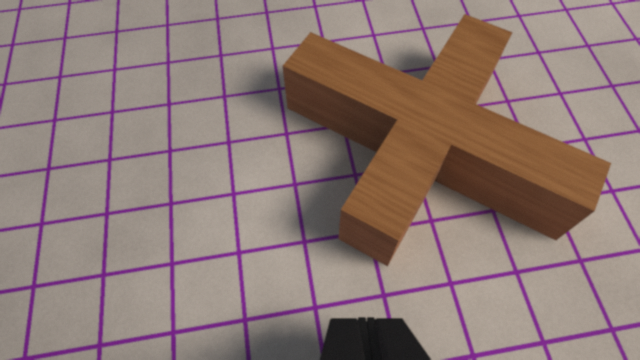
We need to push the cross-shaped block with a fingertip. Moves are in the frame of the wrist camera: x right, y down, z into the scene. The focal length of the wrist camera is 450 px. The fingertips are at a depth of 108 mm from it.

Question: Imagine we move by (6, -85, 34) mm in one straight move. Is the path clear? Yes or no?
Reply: No
